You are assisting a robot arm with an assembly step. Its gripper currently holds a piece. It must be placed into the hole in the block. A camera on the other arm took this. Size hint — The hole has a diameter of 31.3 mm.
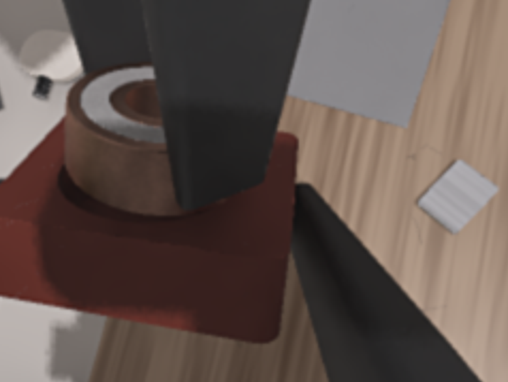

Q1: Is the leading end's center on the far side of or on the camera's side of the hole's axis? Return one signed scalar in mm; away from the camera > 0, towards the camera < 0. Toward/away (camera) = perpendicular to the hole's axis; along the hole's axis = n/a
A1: -3.2
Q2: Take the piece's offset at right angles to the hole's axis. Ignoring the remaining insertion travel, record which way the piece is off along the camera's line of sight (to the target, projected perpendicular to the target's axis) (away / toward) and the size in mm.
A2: Toward, 3.2 mm
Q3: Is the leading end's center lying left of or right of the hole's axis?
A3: Right
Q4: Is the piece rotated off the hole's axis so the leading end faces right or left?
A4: Left
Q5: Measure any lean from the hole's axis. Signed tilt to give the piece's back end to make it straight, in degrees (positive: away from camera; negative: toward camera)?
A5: +6.0°
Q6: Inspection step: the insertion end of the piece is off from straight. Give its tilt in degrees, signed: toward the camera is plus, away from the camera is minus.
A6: -6.0°
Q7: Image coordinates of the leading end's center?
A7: x=154, y=159
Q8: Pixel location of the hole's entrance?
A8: x=144, y=175
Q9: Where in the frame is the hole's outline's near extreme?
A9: x=143, y=222
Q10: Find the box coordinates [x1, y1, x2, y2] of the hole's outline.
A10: [57, 139, 231, 222]
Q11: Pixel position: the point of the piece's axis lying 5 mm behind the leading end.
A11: x=157, y=134
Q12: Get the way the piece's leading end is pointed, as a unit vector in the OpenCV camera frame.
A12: [-0.07, 0.86, 0.51]
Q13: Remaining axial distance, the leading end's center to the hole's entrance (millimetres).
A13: 4.9 mm
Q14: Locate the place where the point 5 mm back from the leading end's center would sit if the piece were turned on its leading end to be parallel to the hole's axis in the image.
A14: x=155, y=133
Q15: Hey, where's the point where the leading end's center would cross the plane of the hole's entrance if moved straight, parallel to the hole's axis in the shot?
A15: x=154, y=184
